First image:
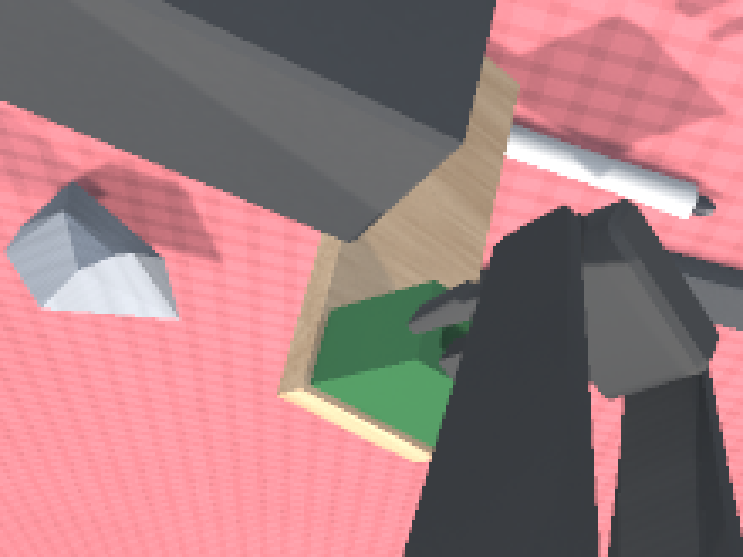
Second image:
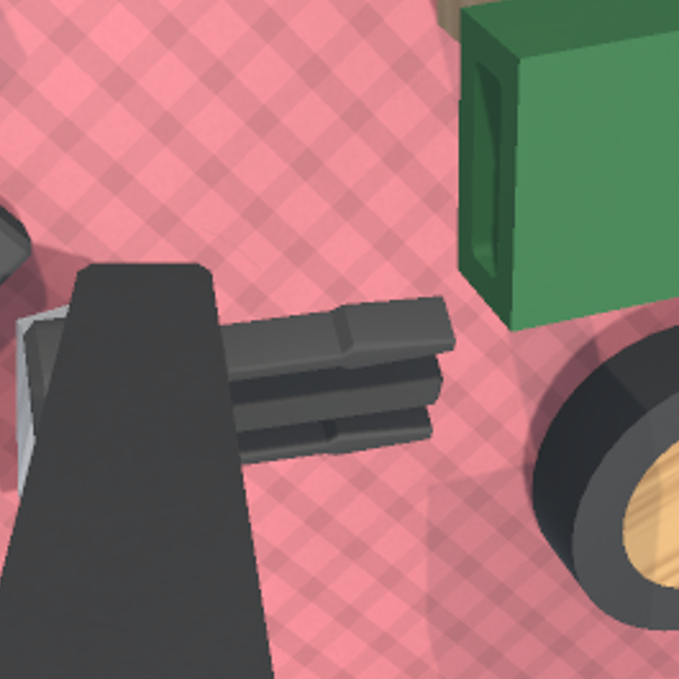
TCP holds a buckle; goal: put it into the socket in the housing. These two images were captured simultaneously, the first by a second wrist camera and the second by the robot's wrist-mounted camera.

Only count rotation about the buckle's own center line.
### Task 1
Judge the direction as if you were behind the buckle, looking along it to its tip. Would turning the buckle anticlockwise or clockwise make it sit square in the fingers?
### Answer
anticlockwise
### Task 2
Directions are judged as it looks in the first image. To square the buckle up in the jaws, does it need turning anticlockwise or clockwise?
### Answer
anticlockwise
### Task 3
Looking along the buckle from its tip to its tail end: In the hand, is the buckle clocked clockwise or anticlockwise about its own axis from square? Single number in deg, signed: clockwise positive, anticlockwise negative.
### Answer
-15.0
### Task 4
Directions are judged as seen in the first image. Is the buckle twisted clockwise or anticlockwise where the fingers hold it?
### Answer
clockwise
